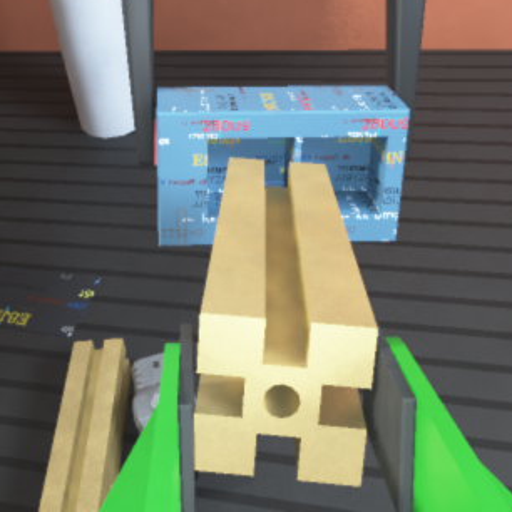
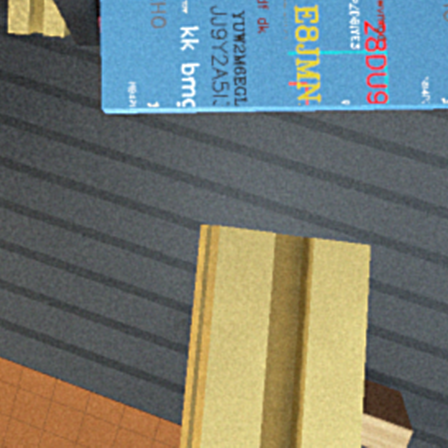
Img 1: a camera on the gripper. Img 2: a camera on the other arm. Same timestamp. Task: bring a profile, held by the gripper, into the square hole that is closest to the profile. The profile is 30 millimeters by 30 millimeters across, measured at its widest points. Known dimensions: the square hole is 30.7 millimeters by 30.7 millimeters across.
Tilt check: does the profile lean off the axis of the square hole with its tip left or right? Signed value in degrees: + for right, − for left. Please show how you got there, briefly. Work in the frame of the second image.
Tip at [277, 233]
30 mm back along its center line: [267, 378]
If it were straight, that would be at [281, 372]
The difference has a component of 14.9 px left
At about 4.79 px/mm, that's 14.9 / 4.79 = 3.1 mm
Its tail end leans asin(3.1 / 30) = 6° that way, so its tip points right
Final answer: 6
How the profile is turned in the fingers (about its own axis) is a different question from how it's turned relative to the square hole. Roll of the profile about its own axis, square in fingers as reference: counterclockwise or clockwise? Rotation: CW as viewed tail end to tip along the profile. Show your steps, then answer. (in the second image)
Across its tip, its midline runs from [209, 225] to [345, 242]
Square in the fingers, that would run from [209, 225] to [347, 242]
So it's rolled about 5° clockwise
Final answer: Clockwise
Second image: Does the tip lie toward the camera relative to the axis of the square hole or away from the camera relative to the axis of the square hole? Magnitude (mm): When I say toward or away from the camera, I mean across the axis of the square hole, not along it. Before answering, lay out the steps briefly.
The second image: tip at [277, 233], square hole at [252, 109]
The first image: tip at [273, 206], square hole at [250, 178]
Let g be the gap along the axis, d the offset away from the second image's camera, and s the offset to the right in the second image
s ≈ 4.7 mm
In the second image it looks 27.4 mm out along the axis: 1.0 g - 0.01 d = 27.4
In the first image it looks 10.5 mm out along the axis: 0.44 g + 0.9 d + 0.09 s = 10.5
Solving: g = 27.4 mm, d = -2.2 mm
Final answer: Toward, 2.2 mm
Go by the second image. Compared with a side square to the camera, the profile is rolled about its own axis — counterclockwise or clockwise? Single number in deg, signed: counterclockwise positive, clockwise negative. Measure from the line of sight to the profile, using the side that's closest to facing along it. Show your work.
Across its tip, its midline runs from [209, 225] to [345, 242]
Square to the camera, that would run from [209, 225] to [349, 243]
So it's rolled about 13° clockwise
Final answer: -13
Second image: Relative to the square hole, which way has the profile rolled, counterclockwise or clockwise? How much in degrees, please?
Clockwise, 3°
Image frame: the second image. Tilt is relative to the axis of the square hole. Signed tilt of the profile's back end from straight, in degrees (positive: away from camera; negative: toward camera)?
-10°
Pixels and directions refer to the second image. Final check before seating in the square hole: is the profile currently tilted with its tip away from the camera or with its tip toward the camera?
It is tilted with its tip 10° away from the camera.
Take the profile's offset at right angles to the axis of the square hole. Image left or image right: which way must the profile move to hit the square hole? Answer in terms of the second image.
Image left
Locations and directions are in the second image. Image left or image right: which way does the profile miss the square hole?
Image right
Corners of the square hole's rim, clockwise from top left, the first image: [207, 138], [295, 137], [291, 216], [206, 217]
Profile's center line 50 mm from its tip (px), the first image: [276, 267]
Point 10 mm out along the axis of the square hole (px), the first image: [253, 190]
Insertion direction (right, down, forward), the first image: [-0.06, -0.34, 0.94]
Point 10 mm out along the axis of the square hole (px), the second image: [253, 154]
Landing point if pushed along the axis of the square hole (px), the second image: [274, 109]
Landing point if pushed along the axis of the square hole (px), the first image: [262, 170]
